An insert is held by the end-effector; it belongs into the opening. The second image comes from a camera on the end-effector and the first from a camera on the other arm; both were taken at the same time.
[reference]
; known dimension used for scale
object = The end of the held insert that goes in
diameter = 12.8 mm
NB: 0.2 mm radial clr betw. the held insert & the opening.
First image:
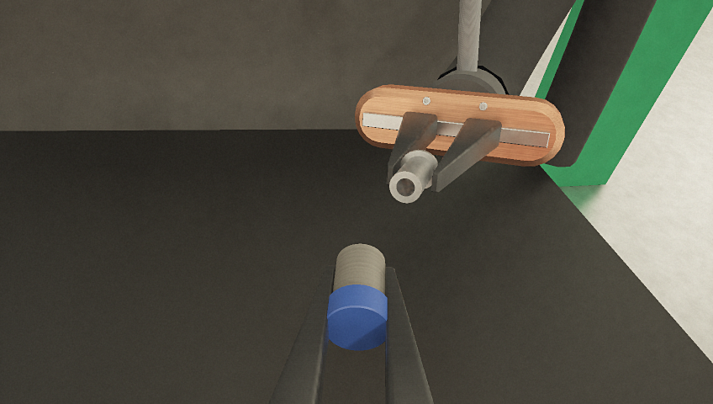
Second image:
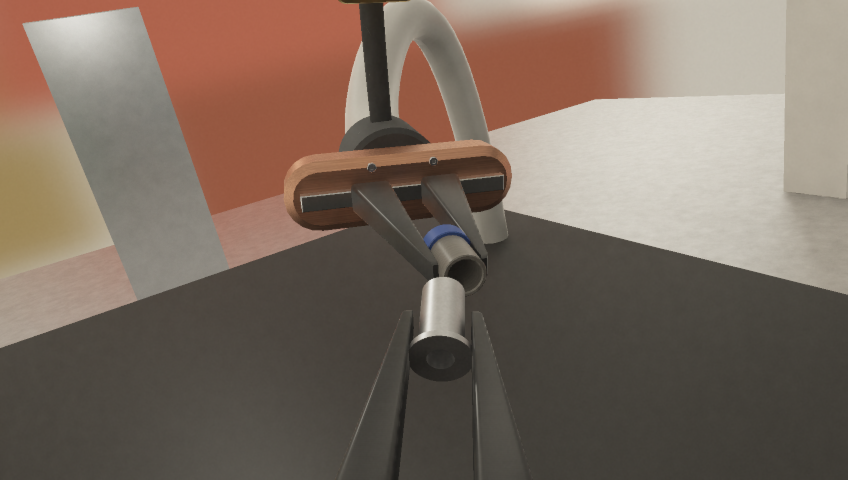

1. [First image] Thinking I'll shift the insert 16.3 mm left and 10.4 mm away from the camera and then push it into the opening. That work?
No. Swing the insert's back end 16.0° left and 14.4° toward the camera, pivoting on its tip. Then make that move, and guide it straight in.
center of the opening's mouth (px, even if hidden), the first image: (360, 261)
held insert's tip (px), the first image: (405, 187)
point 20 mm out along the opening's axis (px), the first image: (363, 226)
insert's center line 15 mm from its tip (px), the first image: (414, 176)
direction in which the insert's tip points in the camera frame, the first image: [-0.32, 0.34, -0.88]
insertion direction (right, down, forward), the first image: [-0.04, 0.57, -0.82]
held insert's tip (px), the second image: (443, 293)
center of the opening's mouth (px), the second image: (465, 276)
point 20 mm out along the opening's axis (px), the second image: (482, 301)
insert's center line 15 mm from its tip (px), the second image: (441, 329)
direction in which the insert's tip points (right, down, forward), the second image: [0.05, -0.58, 0.81]
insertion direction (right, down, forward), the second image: [-0.23, -0.36, 0.90]
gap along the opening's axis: 30.9 mm
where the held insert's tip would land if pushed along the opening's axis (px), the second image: (420, 254)
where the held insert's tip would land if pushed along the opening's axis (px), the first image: (409, 238)

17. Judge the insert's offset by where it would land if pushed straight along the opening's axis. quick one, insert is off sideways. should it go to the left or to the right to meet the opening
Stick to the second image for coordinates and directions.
to the right

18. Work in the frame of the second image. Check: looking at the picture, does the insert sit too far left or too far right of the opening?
Too far left
